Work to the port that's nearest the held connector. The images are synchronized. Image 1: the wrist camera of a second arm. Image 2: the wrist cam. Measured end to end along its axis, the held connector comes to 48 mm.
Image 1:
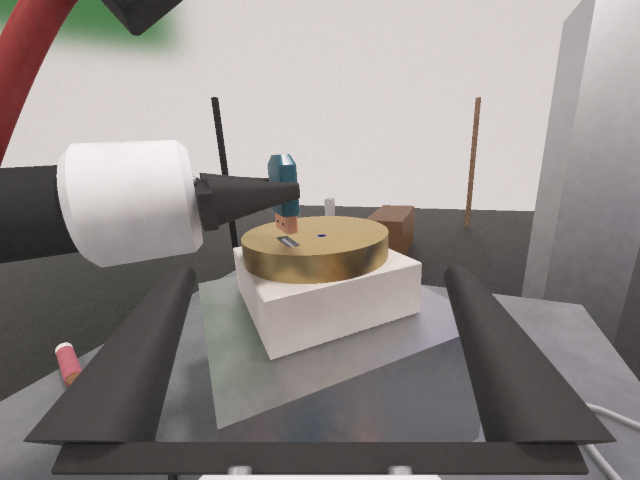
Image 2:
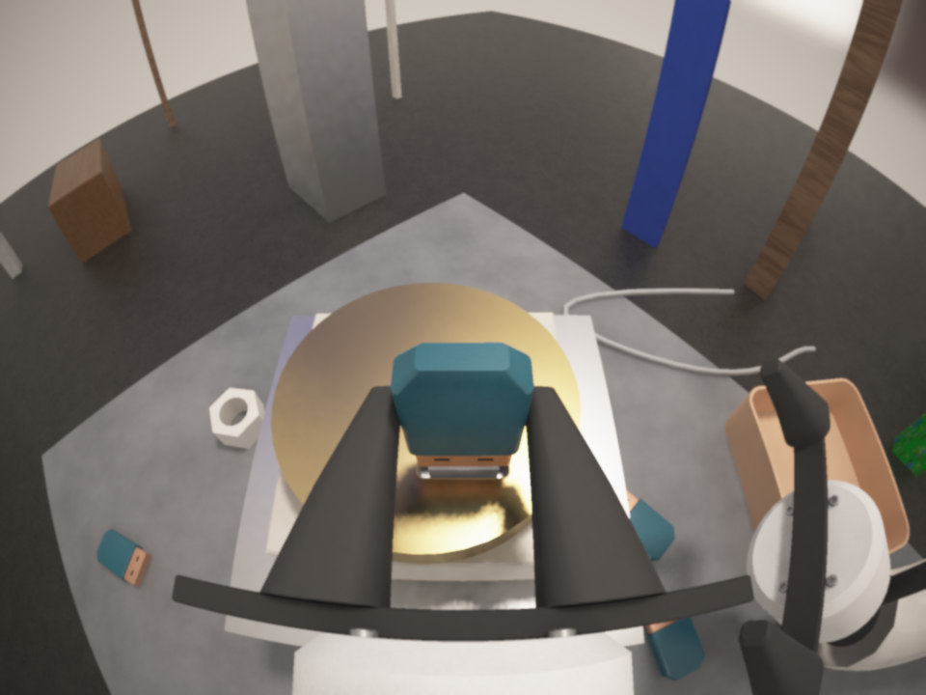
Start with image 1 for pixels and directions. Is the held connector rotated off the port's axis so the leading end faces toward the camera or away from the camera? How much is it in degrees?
1 deg toward
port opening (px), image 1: (287, 241)
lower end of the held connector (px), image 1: (286, 229)
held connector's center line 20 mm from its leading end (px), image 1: (284, 199)
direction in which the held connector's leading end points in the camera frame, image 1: [0.06, 0.96, 0.27]
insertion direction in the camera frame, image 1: [0.05, 0.96, 0.28]
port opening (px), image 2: (463, 465)
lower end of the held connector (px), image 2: (463, 455)
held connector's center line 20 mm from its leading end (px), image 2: (463, 422)
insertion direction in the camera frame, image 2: [0.00, 0.61, 0.79]
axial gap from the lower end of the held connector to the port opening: 8.1 mm
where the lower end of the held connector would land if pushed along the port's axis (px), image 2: (463, 465)
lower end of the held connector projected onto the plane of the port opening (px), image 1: (287, 241)
